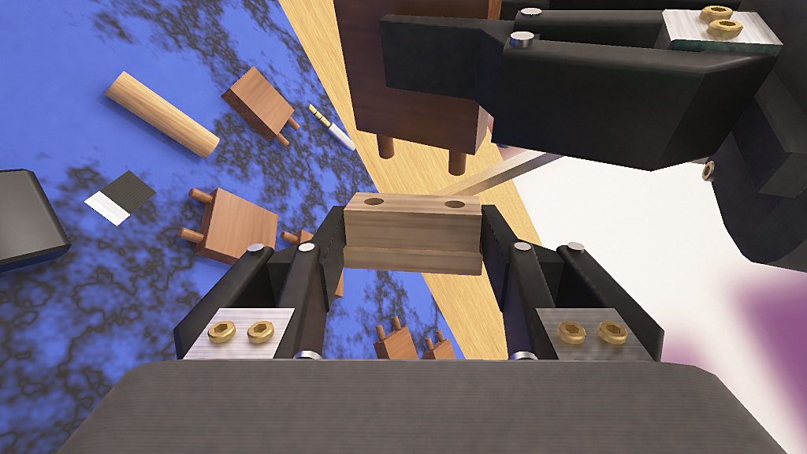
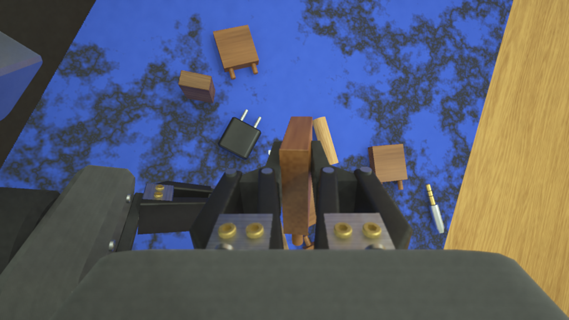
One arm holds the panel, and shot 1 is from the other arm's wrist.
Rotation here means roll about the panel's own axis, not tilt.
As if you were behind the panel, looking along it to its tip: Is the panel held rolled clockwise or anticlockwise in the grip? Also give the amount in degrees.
5.6° clockwise

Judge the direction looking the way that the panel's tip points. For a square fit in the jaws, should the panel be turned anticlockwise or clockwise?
anticlockwise

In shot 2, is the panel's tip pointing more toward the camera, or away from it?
away

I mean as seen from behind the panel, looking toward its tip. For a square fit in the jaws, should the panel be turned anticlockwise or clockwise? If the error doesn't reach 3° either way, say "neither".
anticlockwise
